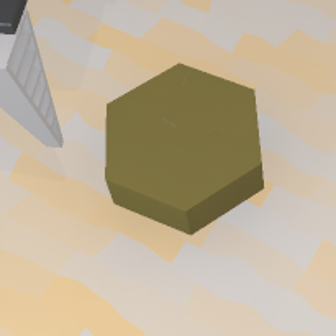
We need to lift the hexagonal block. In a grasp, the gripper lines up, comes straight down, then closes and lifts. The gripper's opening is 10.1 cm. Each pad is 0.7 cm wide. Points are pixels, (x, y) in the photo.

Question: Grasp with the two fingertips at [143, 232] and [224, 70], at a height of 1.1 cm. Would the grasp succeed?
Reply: Yes
